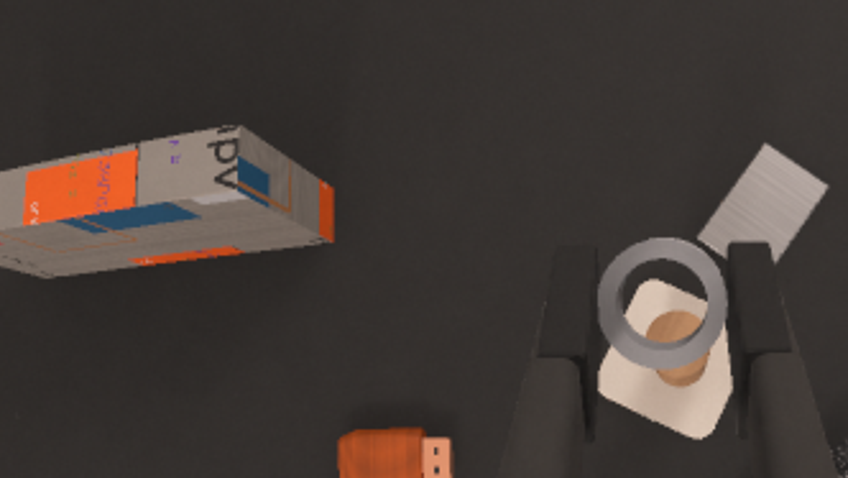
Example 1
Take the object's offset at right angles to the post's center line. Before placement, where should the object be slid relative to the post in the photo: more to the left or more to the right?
It should be slid more to the right.
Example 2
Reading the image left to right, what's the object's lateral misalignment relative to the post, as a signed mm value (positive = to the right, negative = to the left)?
-1.9 mm
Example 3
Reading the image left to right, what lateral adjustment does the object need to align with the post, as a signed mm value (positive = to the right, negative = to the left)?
+1.9 mm
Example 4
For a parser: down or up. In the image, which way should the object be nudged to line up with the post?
down
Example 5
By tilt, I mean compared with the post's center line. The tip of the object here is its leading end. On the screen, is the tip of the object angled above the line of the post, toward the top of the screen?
Yes
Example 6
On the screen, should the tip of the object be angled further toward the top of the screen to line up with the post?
No
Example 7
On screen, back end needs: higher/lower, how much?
Higher, 14°
